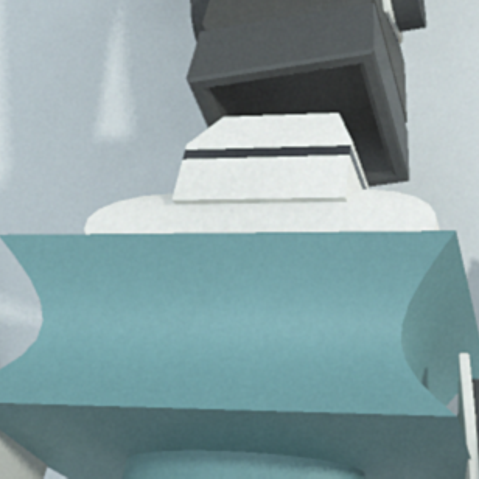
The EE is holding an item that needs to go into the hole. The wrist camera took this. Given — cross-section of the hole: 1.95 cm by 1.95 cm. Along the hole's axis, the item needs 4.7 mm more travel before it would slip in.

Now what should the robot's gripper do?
Tilt the item's tail end 2.0 degrees to the right and 13.3 degrees nearer to the camera, pivoting on its tip. Roll it 2.6 degrees anticlockwise, as seen from its tail end. Shift the item 0.0009 m to the right and 0.0027 m further from the camera. Then guide it straight in.
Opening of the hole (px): (302, 134)
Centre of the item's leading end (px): (294, 146)
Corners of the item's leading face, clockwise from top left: (223, 117), (338, 113), (360, 173), (255, 176)
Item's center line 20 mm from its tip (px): (267, 316)
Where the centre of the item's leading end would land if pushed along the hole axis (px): (297, 119)
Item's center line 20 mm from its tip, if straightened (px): (276, 295)
